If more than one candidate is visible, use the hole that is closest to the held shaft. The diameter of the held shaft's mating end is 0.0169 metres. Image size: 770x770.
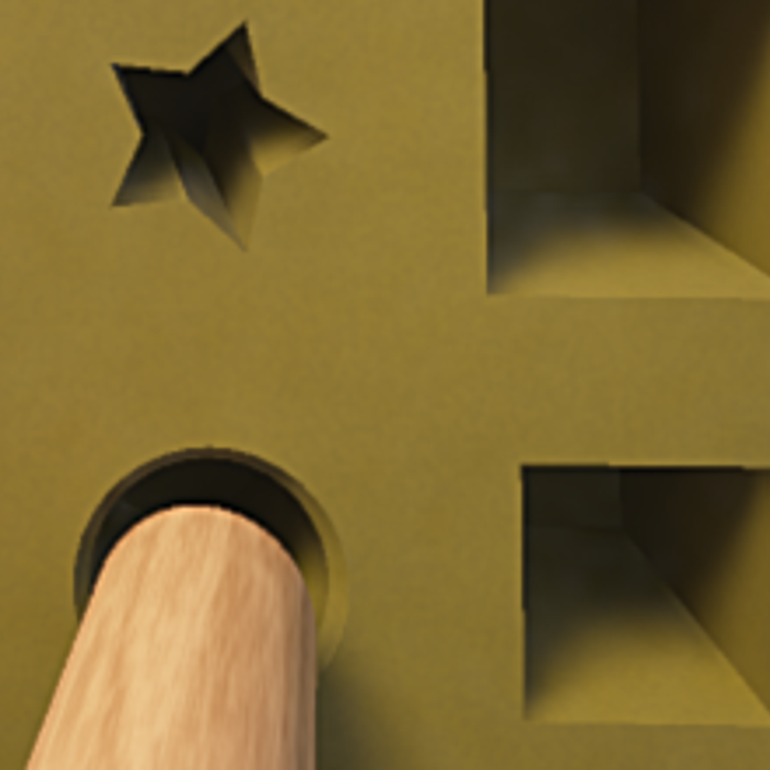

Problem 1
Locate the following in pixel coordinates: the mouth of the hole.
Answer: [210, 587]
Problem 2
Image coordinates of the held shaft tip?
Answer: [205, 614]
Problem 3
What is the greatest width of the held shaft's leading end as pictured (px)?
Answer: 182 px
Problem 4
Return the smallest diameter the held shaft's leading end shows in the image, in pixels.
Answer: 161 px
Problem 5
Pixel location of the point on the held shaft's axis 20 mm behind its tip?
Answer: [183, 731]
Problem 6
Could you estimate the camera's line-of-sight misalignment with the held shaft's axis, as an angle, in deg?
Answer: 20°
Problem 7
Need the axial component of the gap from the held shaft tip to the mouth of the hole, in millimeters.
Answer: 3.0 mm
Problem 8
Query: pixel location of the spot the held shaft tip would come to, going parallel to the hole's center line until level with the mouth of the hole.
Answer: [202, 595]
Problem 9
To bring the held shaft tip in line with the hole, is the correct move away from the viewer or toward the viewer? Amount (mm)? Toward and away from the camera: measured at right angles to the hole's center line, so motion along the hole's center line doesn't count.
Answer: Toward, 0.5 mm
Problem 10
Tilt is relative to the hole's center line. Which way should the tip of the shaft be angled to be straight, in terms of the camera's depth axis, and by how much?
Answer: Toward the camera, 8°
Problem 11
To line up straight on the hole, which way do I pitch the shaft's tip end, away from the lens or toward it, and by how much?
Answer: Toward the lens, 8°
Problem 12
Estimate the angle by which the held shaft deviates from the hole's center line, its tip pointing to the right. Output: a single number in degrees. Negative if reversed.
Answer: 9
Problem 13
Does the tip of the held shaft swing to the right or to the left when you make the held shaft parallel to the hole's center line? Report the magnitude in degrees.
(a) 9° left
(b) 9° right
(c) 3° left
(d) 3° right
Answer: a
